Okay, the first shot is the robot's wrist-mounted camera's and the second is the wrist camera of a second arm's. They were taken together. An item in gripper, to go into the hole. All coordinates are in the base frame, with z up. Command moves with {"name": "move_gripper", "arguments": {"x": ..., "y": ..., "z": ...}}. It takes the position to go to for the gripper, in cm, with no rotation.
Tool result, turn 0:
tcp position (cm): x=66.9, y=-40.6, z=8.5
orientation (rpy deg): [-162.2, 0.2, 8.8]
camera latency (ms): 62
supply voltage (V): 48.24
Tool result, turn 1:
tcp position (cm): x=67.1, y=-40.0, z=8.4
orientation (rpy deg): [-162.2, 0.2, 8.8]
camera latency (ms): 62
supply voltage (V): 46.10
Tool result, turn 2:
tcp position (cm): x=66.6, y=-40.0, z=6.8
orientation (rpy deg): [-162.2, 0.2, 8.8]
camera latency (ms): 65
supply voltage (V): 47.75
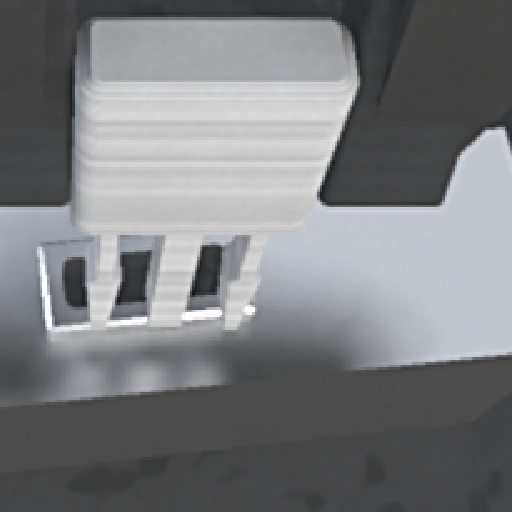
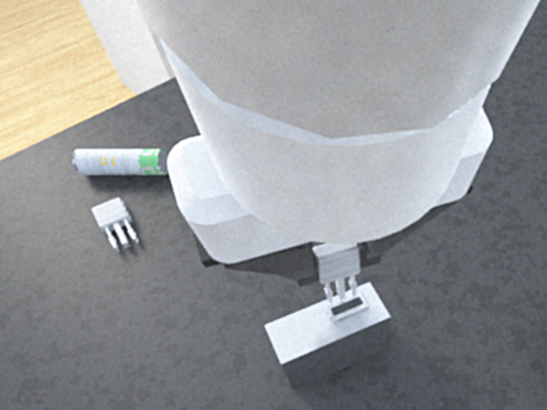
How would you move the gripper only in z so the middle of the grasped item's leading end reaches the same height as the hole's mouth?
{"name": "move_gripper", "arguments": {"x": 66.6, "y": -40.0, "z": 6.5}}

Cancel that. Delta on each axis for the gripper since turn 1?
x=-0.5, y=0.0, z=-1.6

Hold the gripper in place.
{"name": "move_gripper", "arguments": {"x": 66.6, "y": -40.0, "z": 6.8}}
